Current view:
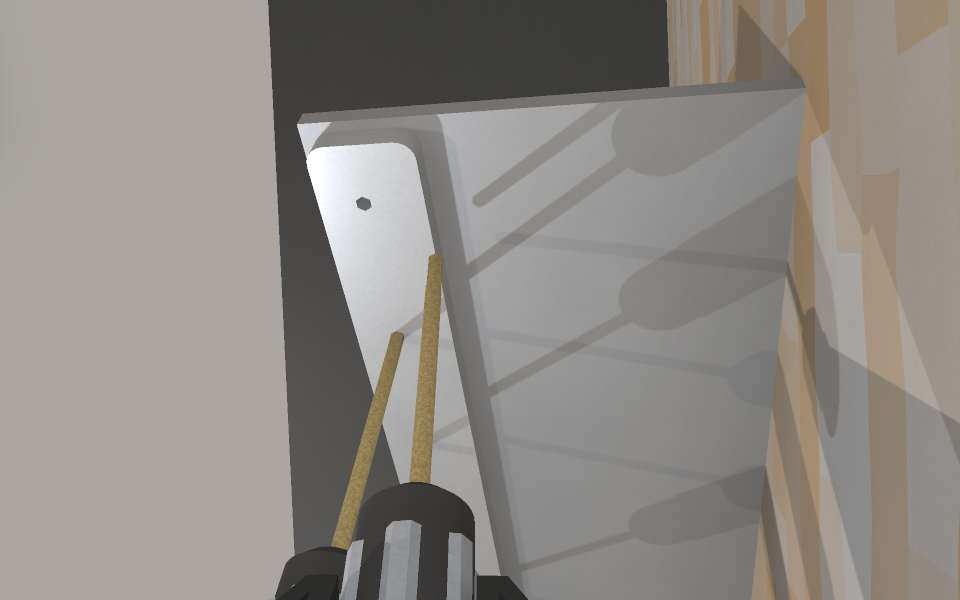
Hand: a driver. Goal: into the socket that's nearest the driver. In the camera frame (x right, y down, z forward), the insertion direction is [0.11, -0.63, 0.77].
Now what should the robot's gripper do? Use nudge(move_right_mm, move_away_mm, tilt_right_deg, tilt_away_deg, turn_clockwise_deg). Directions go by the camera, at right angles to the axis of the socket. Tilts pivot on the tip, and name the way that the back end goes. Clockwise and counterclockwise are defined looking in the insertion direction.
nudge(-17.5, -4.5, -5, 4, -8)
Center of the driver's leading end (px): [435, 259]
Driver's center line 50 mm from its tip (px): [423, 433]
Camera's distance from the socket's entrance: 18.2 cm
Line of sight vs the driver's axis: 34°
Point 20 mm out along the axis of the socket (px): [341, 261]
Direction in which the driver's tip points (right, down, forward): [0.00, -0.60, 0.80]
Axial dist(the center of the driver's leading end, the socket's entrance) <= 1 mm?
No
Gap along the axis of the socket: 4.5 mm
